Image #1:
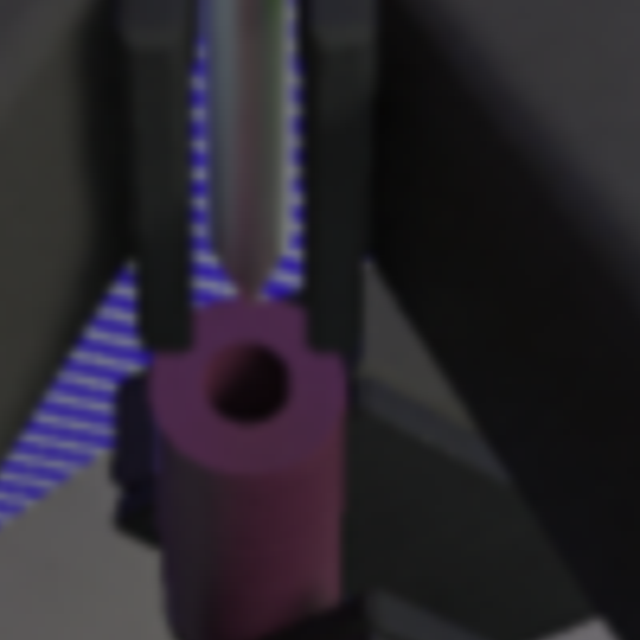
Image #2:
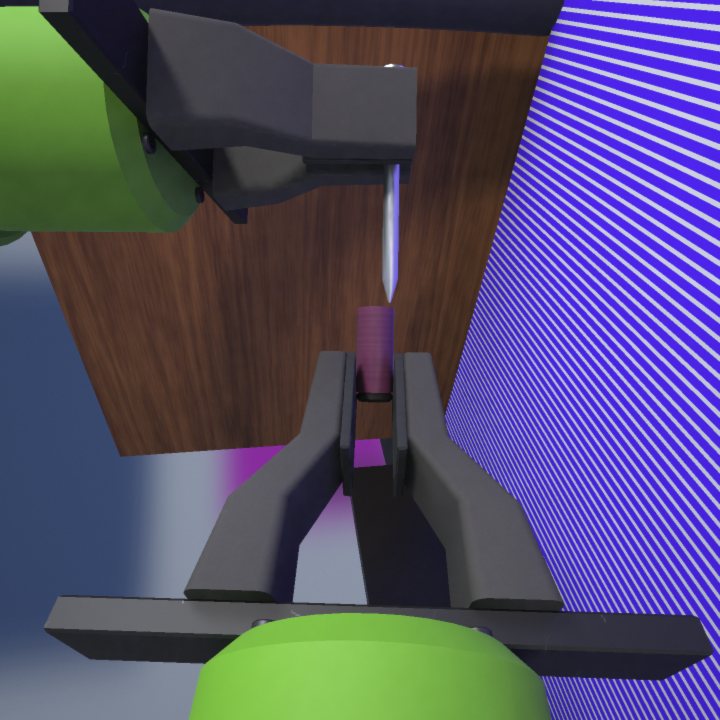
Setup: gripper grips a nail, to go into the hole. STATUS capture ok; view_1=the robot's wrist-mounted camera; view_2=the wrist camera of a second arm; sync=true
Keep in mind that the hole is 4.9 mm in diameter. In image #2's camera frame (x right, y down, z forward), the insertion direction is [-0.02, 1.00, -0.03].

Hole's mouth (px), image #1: (247, 383)
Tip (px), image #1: (249, 301)
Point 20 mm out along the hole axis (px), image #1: (244, 179)
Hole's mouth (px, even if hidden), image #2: (375, 308)
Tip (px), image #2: (389, 302)
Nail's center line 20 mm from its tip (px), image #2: (390, 233)
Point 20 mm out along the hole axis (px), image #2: (376, 239)
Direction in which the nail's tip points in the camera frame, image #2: [-0.02, 1.00, -0.03]
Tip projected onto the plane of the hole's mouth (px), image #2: (389, 308)
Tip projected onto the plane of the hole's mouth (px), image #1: (249, 317)

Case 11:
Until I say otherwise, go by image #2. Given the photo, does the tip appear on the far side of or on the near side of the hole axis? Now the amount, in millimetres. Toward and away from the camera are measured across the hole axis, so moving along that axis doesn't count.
0.1 mm to the near side

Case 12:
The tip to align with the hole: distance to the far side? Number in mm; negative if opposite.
0.1

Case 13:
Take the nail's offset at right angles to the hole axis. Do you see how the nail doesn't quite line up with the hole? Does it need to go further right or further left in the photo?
It needs to go further left.

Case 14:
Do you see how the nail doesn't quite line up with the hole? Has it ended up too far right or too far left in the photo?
It's ended up too far right.

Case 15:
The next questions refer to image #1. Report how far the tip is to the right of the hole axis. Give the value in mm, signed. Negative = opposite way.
0.1
